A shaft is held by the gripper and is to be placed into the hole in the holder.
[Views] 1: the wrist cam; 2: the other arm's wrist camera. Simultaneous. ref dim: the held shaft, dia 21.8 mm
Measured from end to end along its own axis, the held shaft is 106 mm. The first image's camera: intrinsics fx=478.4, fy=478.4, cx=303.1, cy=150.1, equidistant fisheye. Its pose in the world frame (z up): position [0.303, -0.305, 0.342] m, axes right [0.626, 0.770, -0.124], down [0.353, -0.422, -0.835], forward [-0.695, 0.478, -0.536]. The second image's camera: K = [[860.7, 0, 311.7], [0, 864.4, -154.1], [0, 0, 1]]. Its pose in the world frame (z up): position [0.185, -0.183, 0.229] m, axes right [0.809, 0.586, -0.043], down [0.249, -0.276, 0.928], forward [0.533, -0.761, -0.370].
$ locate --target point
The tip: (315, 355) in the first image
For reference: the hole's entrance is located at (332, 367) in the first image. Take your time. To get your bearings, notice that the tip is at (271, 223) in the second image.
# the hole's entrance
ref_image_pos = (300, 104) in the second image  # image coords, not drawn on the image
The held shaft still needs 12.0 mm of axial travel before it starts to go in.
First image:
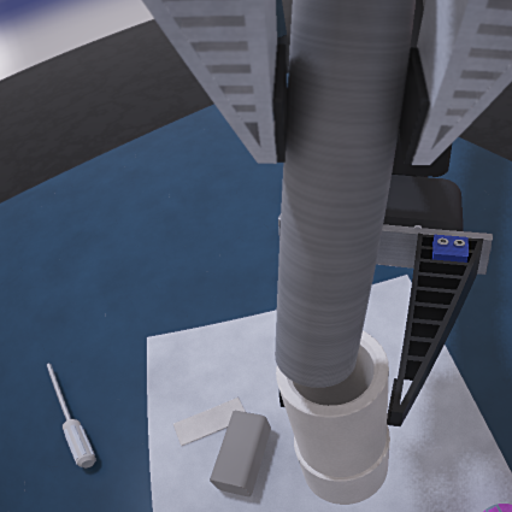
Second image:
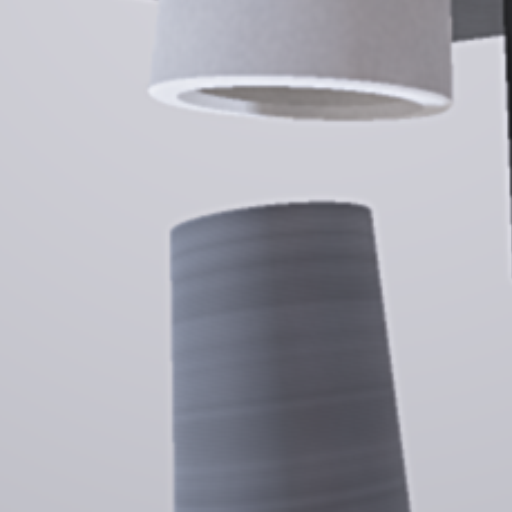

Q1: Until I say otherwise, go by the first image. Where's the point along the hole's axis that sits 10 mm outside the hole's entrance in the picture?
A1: (329, 348)

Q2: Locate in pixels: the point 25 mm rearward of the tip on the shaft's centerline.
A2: (324, 287)

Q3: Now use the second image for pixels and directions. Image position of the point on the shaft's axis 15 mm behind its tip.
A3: (283, 386)

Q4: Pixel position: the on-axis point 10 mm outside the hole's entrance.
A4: (296, 203)

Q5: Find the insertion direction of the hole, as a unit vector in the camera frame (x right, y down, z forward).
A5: [0.04, -0.92, 0.40]

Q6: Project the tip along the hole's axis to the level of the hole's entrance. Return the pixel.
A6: (277, 107)

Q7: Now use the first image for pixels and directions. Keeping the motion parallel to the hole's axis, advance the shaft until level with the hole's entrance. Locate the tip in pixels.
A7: (319, 378)

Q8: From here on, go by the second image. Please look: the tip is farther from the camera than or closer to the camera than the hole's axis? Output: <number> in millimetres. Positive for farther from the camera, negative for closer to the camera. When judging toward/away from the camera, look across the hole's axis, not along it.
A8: 4.4

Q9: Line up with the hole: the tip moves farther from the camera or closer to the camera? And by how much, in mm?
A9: 4.4 mm closer

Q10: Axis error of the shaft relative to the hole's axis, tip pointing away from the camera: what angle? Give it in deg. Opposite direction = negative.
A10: 9

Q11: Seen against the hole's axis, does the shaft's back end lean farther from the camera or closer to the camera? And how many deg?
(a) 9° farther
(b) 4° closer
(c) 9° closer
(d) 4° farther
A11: c

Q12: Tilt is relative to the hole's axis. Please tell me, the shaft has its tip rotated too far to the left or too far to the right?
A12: Too far to the left.

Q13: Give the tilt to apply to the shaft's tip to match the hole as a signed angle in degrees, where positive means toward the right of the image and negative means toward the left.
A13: +8°

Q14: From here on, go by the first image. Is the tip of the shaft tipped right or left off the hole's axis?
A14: Left

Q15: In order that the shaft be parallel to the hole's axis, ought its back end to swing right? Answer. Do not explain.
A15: No

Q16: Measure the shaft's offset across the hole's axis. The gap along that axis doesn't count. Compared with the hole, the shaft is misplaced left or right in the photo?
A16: Left

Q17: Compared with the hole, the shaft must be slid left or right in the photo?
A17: Right
